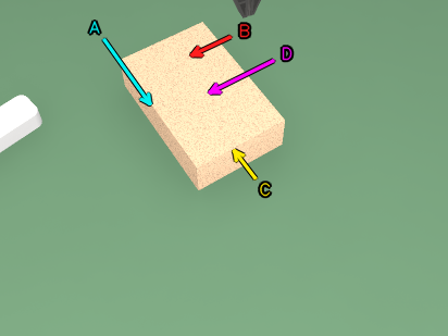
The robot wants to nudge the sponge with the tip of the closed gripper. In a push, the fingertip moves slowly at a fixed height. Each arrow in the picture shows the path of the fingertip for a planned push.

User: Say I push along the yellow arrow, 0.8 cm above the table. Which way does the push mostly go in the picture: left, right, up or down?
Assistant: up

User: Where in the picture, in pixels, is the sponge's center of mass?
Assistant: (200, 102)

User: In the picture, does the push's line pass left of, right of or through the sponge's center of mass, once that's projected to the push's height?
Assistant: Through it

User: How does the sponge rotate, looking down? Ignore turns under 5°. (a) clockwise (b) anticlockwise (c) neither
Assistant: c
